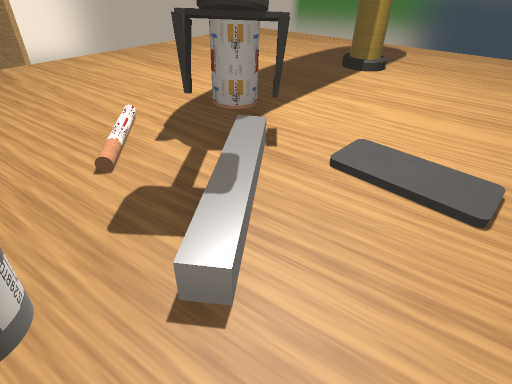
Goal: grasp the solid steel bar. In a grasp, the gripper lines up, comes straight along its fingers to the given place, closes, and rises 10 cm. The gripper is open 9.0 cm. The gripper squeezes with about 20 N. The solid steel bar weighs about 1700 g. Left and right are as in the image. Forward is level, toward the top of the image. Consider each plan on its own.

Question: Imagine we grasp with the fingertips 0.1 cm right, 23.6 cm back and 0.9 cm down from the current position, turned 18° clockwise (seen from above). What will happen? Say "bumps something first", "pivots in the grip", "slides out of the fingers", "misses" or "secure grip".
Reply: misses

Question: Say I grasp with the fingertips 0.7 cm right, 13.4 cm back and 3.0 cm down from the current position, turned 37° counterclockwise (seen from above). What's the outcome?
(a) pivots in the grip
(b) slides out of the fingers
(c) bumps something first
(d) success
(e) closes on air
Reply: b

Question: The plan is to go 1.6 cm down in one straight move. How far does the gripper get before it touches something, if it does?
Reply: All the way

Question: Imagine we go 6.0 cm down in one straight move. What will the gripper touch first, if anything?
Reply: The table

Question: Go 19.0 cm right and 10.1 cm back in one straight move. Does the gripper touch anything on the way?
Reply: No

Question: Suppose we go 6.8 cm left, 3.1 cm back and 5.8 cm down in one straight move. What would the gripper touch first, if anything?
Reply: The solid steel bar
